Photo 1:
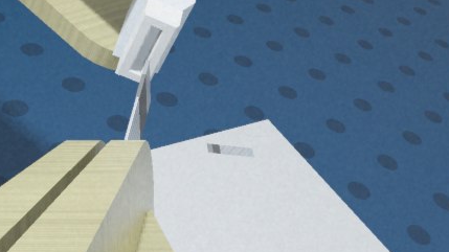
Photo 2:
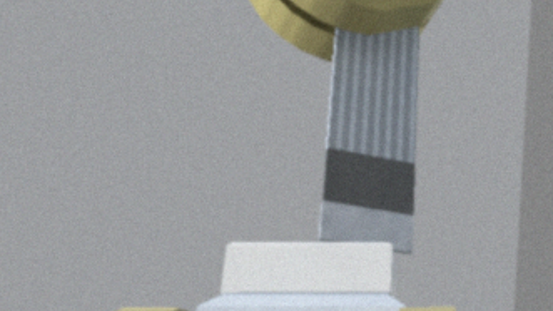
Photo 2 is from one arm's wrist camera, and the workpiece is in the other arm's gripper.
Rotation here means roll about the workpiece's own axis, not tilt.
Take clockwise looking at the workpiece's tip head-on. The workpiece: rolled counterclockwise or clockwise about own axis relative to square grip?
Counterclockwise
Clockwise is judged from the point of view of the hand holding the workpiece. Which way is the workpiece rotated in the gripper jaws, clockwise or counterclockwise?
Clockwise
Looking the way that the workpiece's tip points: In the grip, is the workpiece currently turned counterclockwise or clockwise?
Clockwise
